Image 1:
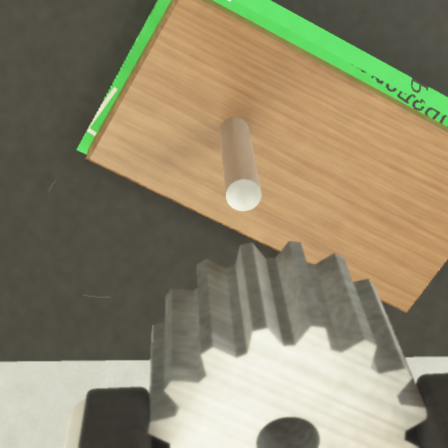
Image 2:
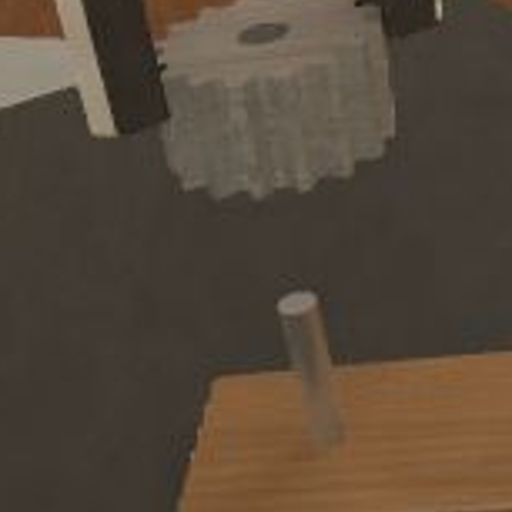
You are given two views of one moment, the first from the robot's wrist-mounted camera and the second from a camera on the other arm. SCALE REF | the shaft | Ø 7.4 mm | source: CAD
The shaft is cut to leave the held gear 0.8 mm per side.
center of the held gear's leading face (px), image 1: (270, 343)
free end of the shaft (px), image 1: (243, 195)
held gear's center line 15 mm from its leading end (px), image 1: (282, 412)
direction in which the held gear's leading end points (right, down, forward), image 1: [-0.04, -0.34, 0.94]
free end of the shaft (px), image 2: (297, 303)
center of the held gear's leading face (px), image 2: (282, 141)
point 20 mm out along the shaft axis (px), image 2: (276, 211)
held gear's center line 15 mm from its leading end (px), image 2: (268, 63)
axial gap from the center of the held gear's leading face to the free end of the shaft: 36.7 mm
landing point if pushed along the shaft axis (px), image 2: (320, 316)
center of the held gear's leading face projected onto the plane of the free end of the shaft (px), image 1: (251, 225)
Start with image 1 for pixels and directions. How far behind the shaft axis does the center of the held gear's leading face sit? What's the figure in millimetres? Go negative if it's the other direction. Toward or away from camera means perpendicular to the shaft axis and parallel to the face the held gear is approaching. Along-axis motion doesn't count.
7.5
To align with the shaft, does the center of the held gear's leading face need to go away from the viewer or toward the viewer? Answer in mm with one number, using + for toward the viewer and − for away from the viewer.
7.5
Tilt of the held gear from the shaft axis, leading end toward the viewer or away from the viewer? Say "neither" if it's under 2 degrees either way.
neither
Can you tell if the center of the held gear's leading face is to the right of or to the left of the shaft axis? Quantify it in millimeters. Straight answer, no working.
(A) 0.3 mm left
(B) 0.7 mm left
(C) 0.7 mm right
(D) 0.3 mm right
C
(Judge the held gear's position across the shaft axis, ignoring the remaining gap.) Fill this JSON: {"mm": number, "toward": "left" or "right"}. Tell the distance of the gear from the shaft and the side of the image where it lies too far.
{"mm": 0.7, "toward": "right"}
